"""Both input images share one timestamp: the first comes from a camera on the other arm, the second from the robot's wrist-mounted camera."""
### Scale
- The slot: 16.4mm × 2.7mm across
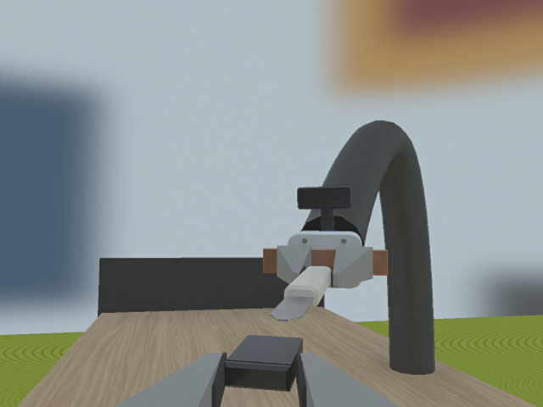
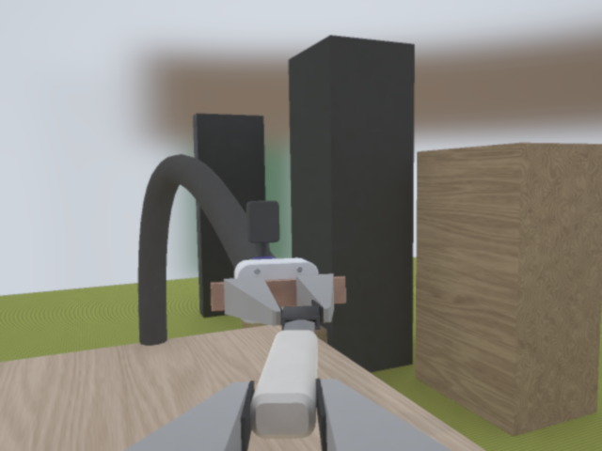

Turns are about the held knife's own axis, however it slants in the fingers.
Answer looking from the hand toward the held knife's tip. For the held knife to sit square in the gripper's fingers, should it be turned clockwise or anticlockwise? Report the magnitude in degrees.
0 deg
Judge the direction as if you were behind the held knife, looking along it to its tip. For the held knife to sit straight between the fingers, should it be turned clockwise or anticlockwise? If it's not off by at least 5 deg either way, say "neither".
neither
